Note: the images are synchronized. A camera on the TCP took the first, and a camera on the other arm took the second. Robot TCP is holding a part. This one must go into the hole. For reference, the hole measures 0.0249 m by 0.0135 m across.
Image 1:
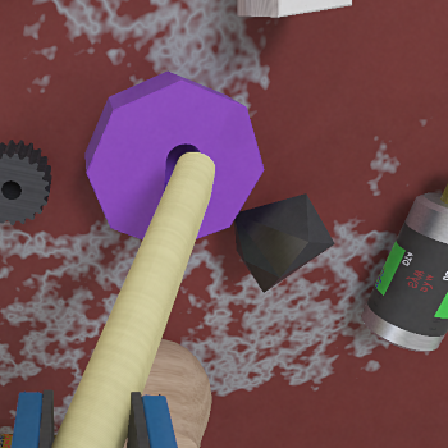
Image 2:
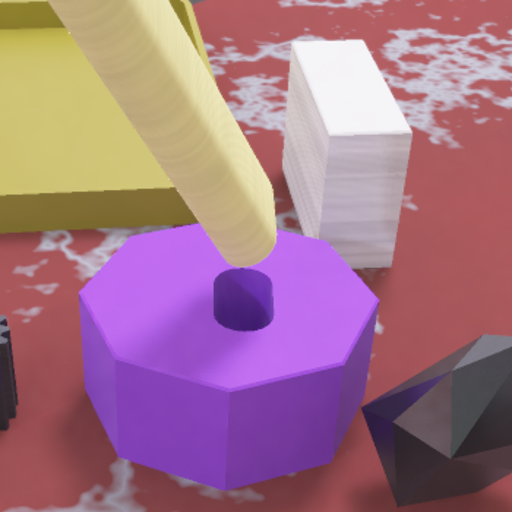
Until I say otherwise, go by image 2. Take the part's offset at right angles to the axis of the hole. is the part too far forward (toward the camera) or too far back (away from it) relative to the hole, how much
too far back, 4.0 mm

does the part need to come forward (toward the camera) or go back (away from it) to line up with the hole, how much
forward, 4.0 mm

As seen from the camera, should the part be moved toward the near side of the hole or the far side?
near

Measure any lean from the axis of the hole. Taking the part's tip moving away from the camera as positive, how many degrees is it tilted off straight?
24°

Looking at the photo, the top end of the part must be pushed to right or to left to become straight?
right

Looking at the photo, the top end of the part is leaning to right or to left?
left
